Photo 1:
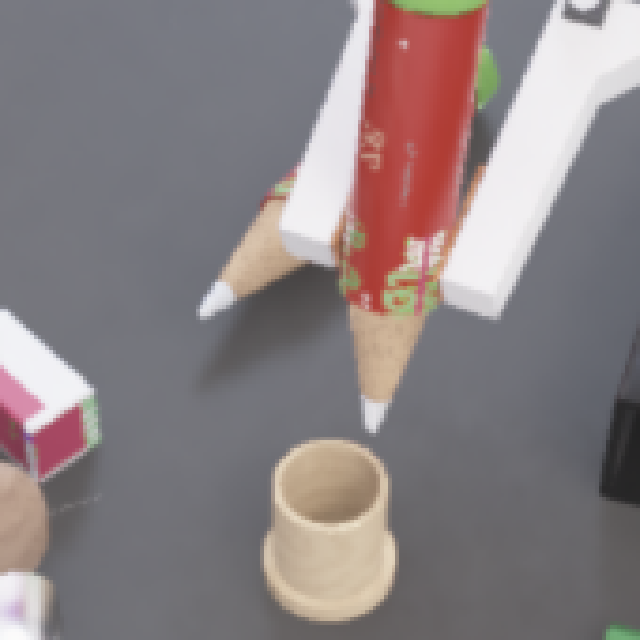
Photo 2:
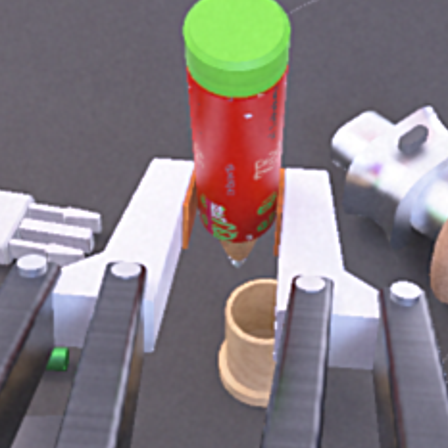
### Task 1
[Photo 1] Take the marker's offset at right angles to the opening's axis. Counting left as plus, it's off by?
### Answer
-7 mm

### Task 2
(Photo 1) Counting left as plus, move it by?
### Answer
7 mm

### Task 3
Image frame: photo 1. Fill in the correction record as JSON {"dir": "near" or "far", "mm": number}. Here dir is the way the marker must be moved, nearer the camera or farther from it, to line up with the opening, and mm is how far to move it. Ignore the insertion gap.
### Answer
{"dir": "far", "mm": 2}

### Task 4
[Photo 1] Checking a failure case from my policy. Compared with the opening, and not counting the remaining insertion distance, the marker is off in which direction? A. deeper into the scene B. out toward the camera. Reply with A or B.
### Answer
B

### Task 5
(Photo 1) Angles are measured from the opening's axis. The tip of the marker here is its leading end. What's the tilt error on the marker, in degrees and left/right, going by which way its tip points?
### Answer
4.7° left

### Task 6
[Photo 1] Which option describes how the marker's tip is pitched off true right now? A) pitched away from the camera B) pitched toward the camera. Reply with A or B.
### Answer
B

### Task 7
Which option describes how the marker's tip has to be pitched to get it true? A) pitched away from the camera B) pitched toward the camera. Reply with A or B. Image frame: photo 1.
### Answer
A

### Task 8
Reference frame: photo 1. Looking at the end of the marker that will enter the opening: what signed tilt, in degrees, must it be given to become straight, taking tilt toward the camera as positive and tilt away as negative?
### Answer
-14.2°
